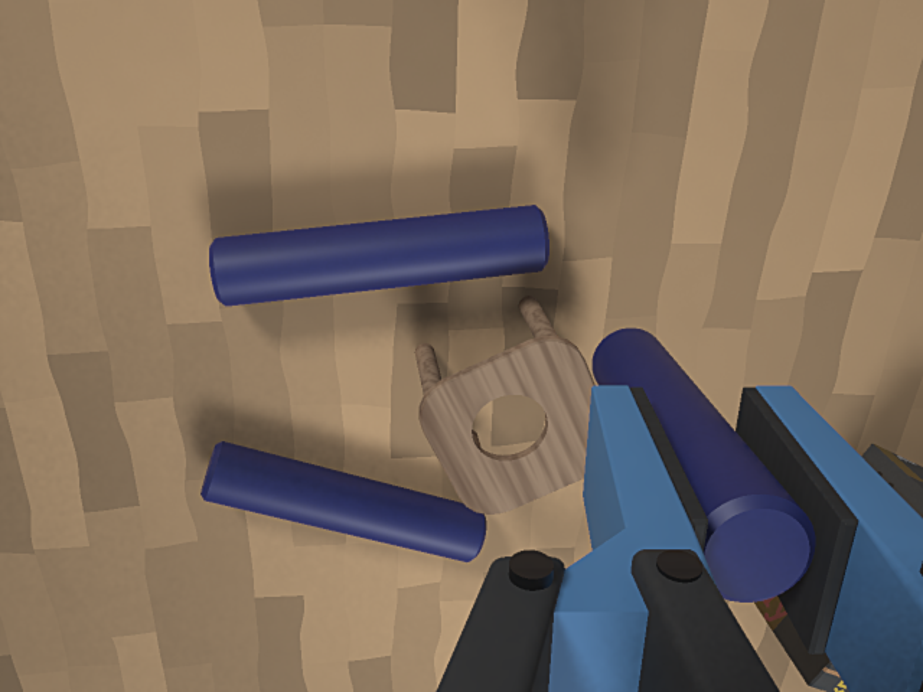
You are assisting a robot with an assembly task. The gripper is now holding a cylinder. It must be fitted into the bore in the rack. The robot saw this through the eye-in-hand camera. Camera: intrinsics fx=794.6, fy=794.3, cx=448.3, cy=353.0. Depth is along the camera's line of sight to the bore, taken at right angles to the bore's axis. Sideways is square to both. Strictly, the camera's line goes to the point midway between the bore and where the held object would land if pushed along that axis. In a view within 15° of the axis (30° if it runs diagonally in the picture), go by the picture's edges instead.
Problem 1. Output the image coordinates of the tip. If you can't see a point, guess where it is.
(627,361)

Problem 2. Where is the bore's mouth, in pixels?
(510,428)

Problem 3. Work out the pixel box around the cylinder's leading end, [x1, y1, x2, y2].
[596, 332, 657, 389]

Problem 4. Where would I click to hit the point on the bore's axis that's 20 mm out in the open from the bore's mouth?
(529,479)

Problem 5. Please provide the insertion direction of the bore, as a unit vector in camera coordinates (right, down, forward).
[-0.13, -0.45, 0.89]

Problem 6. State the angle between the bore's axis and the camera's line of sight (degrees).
34°

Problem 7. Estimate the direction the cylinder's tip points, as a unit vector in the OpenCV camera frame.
[0.00, -0.31, 0.95]

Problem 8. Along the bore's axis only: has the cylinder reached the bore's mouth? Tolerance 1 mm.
no

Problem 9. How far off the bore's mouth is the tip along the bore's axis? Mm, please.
7.4 mm

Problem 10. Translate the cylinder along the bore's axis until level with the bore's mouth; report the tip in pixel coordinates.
(616,345)

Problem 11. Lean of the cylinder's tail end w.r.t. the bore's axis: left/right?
left

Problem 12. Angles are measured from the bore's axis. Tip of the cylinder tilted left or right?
Right

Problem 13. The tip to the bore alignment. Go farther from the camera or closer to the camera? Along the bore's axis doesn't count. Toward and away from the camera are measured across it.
farther

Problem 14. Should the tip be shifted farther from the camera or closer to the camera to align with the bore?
farther

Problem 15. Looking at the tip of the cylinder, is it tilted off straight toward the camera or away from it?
Away

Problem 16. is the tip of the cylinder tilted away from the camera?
yes
